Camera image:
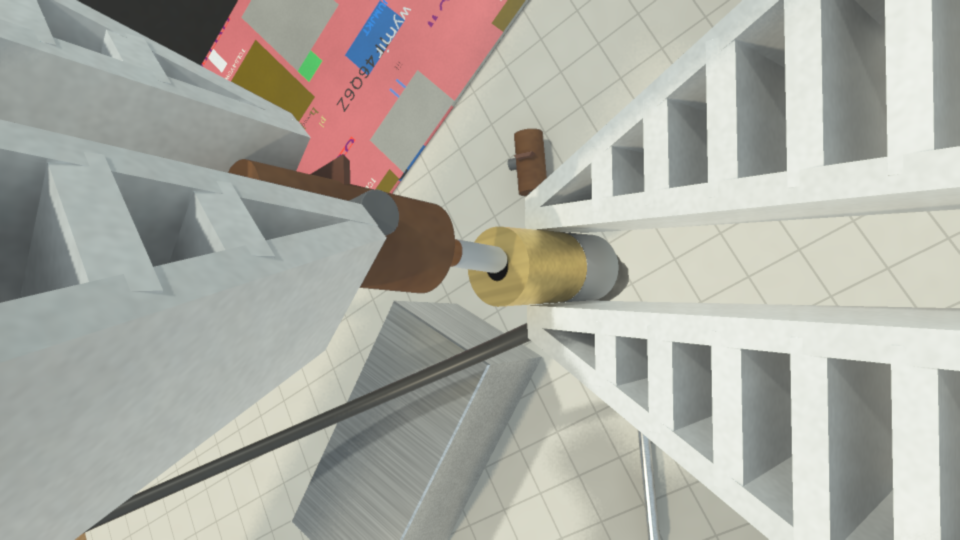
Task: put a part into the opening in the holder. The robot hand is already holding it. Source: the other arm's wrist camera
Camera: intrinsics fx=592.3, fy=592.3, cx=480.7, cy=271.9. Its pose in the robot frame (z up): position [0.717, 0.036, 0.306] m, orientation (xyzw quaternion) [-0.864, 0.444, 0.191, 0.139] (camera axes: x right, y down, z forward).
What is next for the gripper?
Swing the part's tail end 6° down in the image and 4° towards the camera, pivoting on its tip. Shift the part 0.08 cm down in the image and 0.07 cm away from the camera. Then slide it straight in.

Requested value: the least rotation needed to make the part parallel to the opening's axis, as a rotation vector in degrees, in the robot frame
[6, -2, 2]

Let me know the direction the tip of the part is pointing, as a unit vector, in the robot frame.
[0.15, -0.27, -0.95]

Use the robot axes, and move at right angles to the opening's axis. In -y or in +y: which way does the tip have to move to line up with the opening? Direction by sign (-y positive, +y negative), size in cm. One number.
-0.01

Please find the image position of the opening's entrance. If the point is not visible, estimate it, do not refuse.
[497, 266]

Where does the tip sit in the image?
[499, 260]

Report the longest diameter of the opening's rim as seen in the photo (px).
29 px

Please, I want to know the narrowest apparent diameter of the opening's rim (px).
22 px

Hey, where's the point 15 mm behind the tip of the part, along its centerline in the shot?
[413, 246]

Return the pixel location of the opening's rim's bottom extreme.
[496, 281]

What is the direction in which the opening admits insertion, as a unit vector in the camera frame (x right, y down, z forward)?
[0.66, 0.00, 0.75]

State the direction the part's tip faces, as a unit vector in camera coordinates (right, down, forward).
[0.71, 0.10, 0.70]

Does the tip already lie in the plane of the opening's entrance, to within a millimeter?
Yes

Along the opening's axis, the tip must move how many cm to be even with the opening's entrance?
0.03 cm

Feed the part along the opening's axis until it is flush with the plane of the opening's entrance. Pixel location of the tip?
[501, 260]

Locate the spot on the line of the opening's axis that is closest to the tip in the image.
[495, 266]
